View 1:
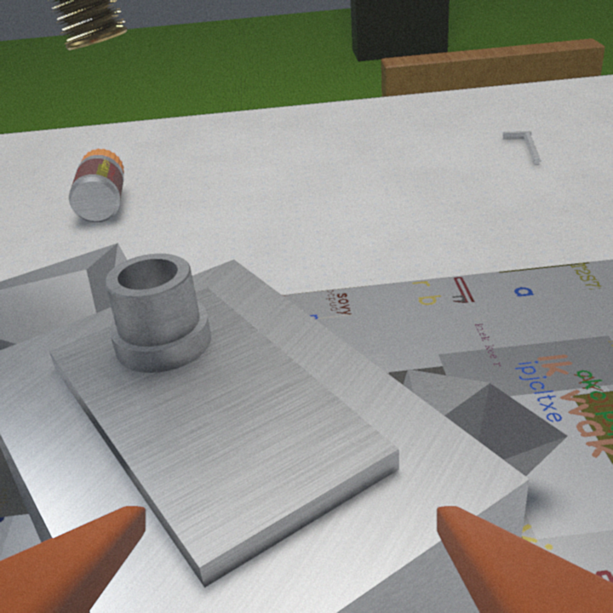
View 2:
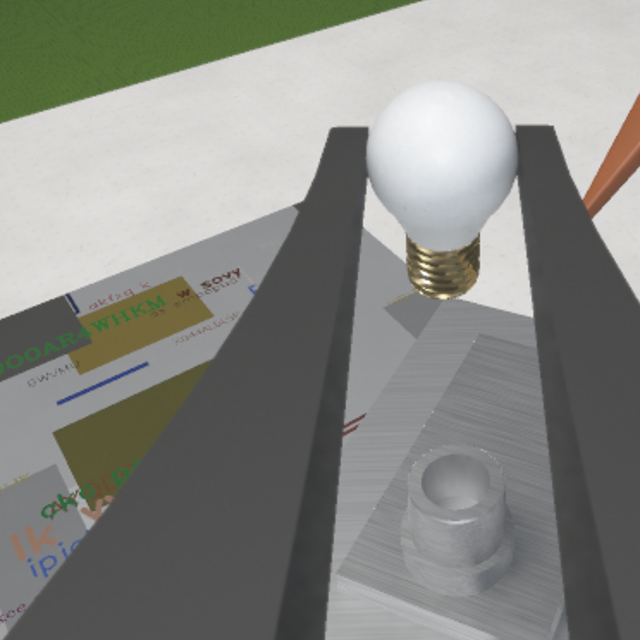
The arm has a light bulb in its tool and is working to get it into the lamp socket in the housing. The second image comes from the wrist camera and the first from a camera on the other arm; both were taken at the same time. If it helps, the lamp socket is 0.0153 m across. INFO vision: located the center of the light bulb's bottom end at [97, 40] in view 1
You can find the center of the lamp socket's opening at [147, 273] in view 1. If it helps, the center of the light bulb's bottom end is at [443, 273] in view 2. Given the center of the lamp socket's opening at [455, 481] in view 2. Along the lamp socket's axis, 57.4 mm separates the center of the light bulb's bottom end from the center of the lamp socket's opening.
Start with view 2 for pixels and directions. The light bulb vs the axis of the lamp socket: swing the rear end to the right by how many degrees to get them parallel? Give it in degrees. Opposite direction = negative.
-1

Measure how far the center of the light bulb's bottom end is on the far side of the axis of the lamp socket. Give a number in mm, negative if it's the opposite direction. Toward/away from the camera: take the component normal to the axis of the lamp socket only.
0.0

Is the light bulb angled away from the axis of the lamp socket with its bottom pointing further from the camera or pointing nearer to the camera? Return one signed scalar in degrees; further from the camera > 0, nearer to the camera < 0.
12

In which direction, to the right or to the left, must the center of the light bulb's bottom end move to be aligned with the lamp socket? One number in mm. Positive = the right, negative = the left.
1.0

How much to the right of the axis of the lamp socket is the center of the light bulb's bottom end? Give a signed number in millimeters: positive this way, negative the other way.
-1.0
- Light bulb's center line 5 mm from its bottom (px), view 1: [88, 15]
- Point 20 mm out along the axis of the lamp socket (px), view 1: [131, 202]
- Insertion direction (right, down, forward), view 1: [0.07, 0.83, 0.55]
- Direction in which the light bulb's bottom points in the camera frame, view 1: [0.26, 0.85, 0.46]
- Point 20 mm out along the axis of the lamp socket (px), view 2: [453, 415]
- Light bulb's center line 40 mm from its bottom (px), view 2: [441, 111]
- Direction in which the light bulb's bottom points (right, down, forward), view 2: [0.01, 0.74, 0.67]
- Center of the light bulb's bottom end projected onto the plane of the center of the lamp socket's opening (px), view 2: [451, 481]
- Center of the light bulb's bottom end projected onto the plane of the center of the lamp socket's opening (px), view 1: [150, 271]

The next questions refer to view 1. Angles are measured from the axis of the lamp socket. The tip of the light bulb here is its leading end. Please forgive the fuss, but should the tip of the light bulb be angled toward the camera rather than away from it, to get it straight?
No

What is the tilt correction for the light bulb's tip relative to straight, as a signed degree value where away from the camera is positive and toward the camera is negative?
+8°

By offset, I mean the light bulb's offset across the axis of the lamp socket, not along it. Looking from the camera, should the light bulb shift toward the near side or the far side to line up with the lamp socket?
Near side

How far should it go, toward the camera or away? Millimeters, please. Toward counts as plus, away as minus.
+0.6 mm
